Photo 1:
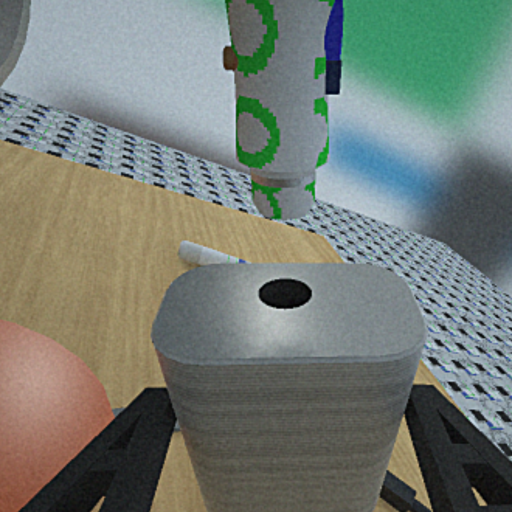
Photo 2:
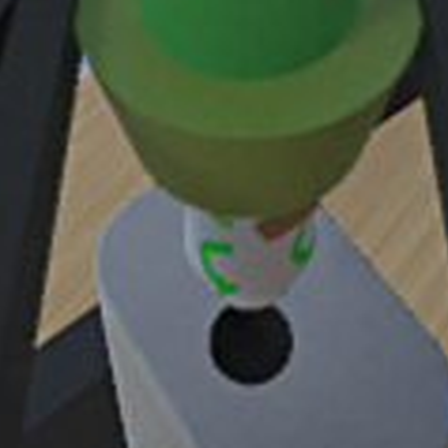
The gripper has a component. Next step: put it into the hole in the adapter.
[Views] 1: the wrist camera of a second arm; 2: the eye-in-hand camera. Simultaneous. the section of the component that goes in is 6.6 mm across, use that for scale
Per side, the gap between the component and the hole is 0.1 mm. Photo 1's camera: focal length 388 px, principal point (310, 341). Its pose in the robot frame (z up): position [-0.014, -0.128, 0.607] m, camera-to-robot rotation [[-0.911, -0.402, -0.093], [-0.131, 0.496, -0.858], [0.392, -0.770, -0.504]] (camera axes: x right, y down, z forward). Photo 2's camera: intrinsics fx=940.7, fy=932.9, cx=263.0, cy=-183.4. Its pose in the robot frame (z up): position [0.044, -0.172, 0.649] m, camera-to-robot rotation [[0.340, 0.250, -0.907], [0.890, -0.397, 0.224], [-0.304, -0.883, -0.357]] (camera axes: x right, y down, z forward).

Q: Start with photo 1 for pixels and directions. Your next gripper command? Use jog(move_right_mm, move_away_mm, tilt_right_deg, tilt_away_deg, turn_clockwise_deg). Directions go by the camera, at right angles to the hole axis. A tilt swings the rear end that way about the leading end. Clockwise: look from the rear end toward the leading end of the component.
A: jog(0.0, 0.0, 0, 0, 0)

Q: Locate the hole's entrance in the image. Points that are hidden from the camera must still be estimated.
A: (285, 293)

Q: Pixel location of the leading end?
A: (283, 209)

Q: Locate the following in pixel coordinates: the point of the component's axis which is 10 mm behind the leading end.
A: (282, 100)

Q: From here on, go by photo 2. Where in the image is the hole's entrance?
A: (250, 340)

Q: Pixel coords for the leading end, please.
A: (250, 270)

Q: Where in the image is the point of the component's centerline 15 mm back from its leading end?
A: (249, 148)

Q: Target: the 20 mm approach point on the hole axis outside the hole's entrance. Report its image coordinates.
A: (249, 199)

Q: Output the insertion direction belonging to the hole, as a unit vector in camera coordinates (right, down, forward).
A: [0.00, 0.81, 0.59]

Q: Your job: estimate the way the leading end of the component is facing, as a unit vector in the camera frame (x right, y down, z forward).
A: [0.00, 0.81, 0.59]

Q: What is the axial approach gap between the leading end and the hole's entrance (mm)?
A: 11

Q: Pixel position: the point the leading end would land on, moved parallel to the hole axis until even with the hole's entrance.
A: (250, 340)

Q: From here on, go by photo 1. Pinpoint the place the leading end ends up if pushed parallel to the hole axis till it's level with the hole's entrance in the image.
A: (285, 293)
